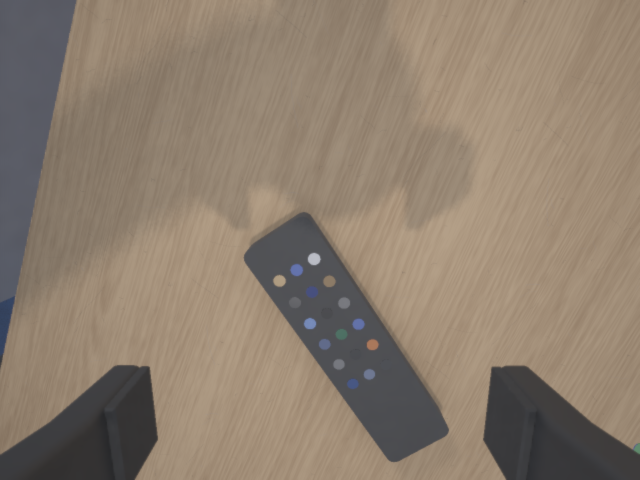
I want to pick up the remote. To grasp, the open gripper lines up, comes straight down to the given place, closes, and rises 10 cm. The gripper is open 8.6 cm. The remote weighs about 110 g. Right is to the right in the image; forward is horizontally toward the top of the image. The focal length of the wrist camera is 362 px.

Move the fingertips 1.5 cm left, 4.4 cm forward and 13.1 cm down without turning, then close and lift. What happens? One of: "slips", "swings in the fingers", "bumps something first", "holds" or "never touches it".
never touches it
